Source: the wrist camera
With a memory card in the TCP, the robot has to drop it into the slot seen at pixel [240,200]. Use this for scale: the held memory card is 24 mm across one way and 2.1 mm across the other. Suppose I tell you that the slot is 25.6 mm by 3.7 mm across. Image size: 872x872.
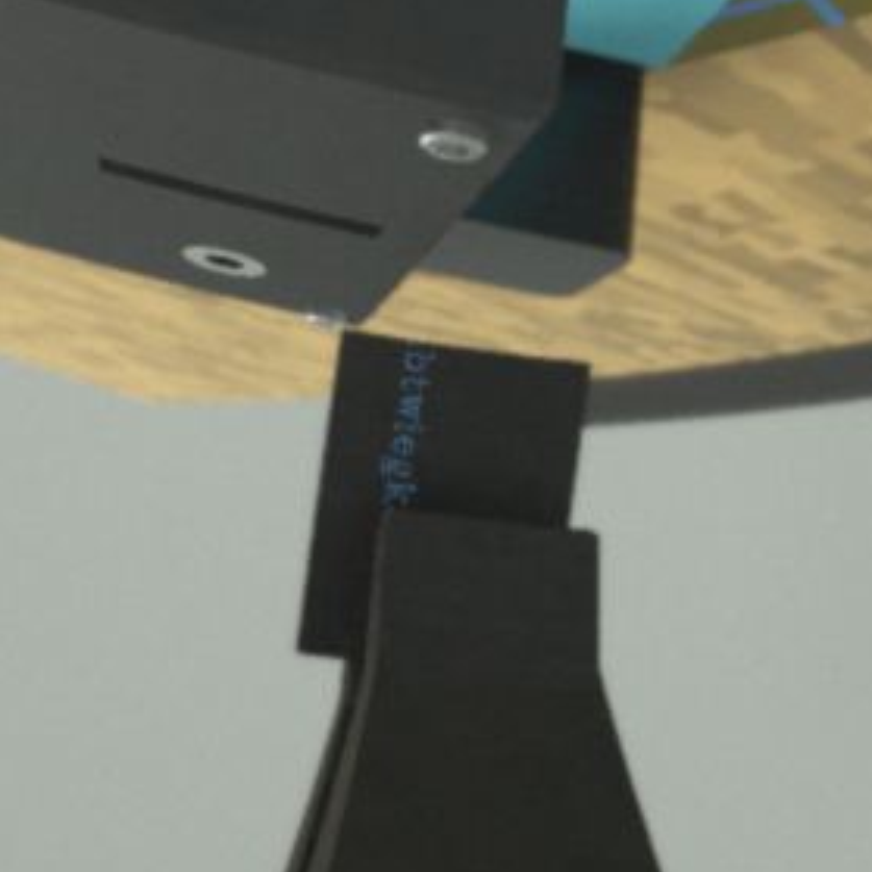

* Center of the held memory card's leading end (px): (467, 346)
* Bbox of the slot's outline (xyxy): [98, 156, 385, 238]
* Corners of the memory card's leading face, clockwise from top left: (341, 327), (585, 361), (591, 362), (343, 328)
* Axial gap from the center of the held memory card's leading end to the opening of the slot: 7 mm
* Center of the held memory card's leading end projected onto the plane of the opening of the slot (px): (476, 278)
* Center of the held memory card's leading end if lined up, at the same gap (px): (224, 274)
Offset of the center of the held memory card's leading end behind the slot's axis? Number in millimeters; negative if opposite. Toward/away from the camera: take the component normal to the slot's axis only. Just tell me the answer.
11
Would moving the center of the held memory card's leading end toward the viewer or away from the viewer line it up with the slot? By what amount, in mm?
Toward, 11 mm
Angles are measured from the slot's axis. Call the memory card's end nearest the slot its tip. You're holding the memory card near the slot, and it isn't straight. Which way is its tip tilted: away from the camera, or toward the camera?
toward
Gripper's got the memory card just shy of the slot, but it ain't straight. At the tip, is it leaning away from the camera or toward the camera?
Toward
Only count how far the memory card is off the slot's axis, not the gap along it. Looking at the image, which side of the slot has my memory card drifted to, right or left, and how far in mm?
Right, 23 mm
